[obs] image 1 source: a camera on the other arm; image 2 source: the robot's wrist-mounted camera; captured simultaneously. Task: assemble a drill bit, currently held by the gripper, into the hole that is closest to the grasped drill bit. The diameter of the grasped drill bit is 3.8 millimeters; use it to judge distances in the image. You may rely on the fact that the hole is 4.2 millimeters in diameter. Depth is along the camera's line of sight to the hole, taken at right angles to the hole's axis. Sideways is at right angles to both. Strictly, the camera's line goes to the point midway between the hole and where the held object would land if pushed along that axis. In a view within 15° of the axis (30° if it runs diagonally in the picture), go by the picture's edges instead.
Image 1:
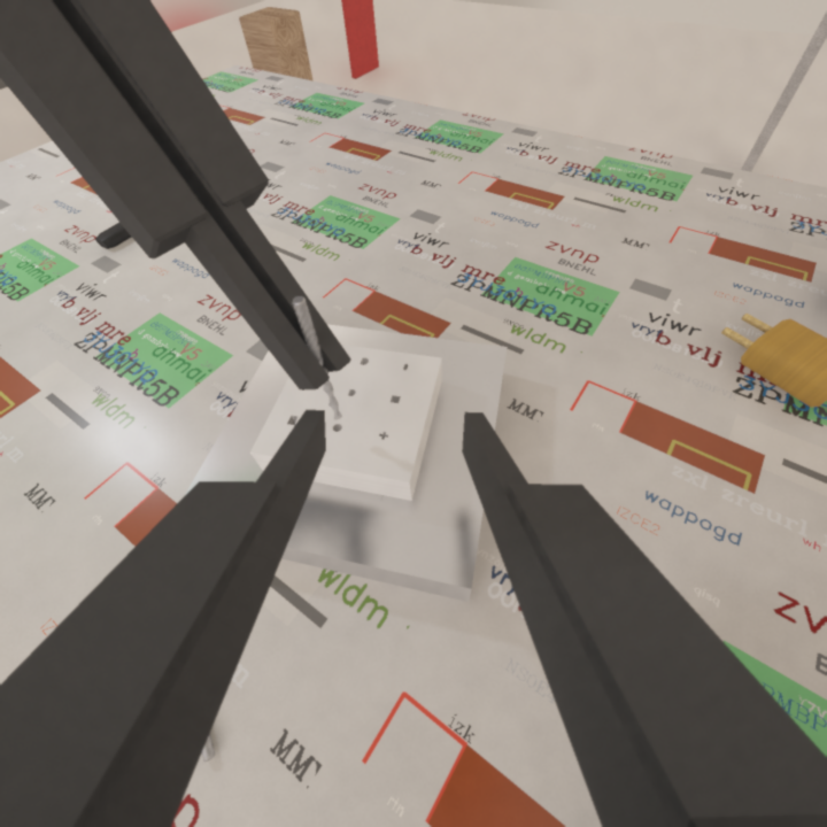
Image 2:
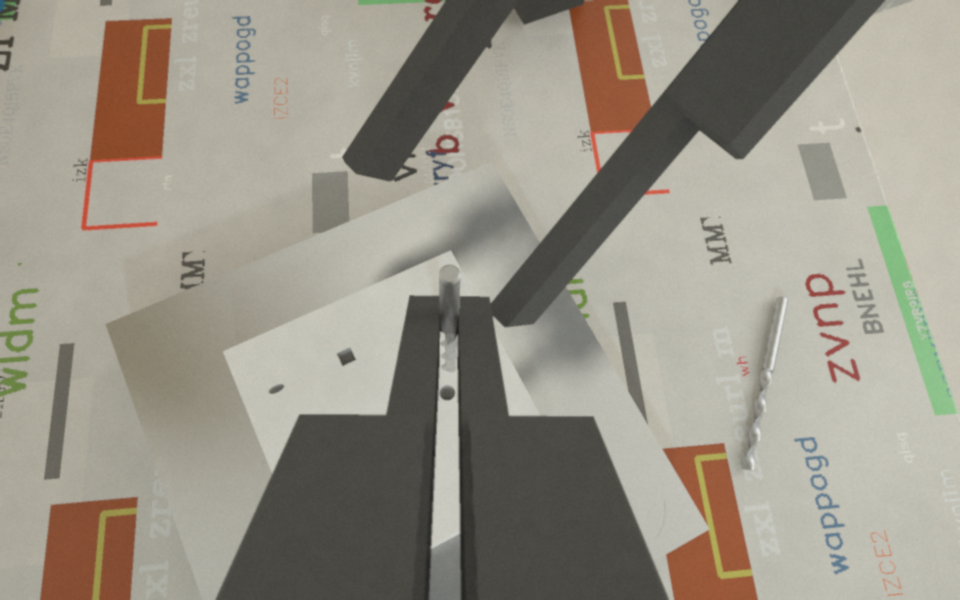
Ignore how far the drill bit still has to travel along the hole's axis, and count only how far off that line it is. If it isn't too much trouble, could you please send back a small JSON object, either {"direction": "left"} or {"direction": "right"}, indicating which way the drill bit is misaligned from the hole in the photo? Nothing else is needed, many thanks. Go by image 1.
{"direction": "right"}

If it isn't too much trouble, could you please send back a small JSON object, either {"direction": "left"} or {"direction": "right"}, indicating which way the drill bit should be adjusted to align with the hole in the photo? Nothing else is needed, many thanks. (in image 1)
{"direction": "left"}

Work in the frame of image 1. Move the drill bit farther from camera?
Yes

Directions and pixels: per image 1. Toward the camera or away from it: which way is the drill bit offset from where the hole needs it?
Toward

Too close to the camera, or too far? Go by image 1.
Too close.
